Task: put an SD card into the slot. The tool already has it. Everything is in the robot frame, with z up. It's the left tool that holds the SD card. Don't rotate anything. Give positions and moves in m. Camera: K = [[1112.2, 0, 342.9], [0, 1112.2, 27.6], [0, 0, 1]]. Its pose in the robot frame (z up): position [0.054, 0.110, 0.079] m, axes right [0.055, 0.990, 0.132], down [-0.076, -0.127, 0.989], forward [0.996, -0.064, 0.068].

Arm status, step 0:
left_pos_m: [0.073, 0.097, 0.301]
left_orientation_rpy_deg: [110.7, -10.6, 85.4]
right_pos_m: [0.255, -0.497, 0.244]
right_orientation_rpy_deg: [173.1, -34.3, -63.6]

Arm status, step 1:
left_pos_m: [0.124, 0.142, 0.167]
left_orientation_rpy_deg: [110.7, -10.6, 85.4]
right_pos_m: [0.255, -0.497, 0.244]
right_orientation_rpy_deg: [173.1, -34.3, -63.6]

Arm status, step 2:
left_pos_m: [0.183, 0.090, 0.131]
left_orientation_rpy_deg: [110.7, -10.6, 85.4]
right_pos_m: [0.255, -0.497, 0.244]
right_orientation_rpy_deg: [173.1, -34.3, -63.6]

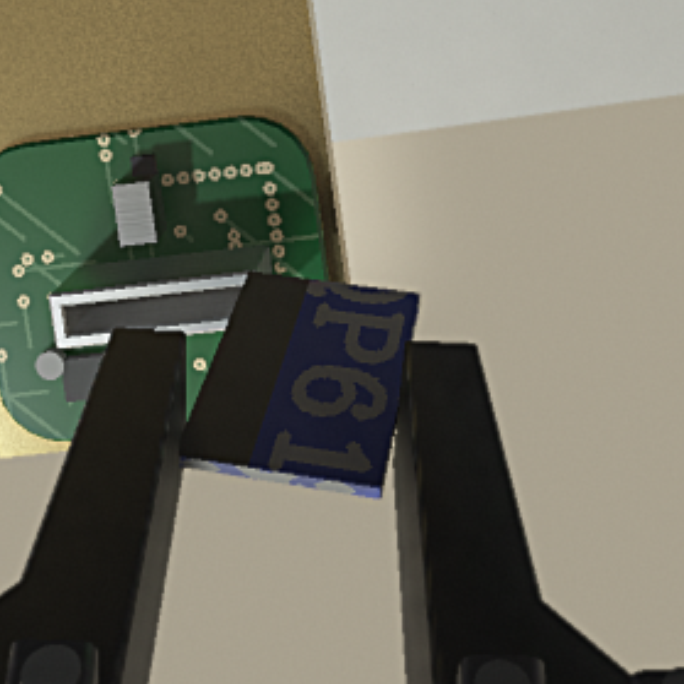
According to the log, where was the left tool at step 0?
[0.073, 0.097, 0.301]
